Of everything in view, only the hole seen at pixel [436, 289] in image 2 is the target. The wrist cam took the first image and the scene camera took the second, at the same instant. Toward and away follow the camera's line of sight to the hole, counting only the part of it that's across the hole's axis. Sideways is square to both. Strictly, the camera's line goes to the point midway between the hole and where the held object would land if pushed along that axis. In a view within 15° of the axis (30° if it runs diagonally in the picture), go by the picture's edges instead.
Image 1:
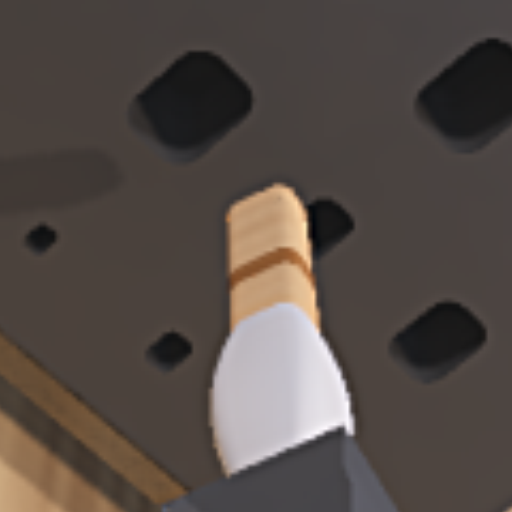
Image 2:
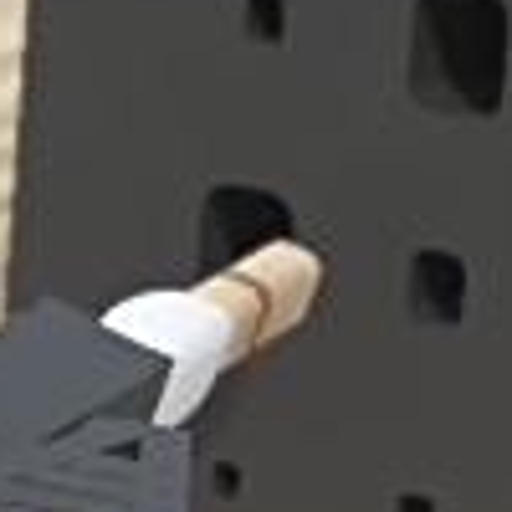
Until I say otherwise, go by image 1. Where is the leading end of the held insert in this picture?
(265, 215)
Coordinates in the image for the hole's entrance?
(317, 229)
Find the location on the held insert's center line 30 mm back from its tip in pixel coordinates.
(284, 456)
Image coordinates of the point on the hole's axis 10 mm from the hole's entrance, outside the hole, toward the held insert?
(319, 288)
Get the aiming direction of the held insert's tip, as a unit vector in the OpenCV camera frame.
[-0.05, -0.43, 0.90]
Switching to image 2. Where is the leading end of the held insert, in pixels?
(286, 282)
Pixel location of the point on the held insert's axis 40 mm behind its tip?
(54, 422)
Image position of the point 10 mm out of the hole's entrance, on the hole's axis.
(382, 321)
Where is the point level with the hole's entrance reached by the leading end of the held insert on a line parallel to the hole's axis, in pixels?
(342, 252)
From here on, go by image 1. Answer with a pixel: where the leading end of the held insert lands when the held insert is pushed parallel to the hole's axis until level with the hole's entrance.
(267, 160)
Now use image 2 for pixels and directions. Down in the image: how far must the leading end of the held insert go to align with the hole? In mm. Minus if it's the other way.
5.9
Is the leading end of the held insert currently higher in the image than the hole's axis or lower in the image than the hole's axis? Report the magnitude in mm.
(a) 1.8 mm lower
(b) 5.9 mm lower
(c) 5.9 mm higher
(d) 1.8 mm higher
c
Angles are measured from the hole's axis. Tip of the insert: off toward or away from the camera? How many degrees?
Away, 3°
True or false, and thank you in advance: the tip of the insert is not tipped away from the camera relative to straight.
False
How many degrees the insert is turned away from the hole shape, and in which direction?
16° clockwise
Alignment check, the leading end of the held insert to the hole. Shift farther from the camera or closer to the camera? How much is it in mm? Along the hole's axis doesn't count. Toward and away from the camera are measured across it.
closer, 5.3 mm
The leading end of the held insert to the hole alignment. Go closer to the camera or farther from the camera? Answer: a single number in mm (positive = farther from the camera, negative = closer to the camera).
-5.3
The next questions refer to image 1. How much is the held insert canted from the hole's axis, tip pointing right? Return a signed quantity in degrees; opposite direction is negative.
-3
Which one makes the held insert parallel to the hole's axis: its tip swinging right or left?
right
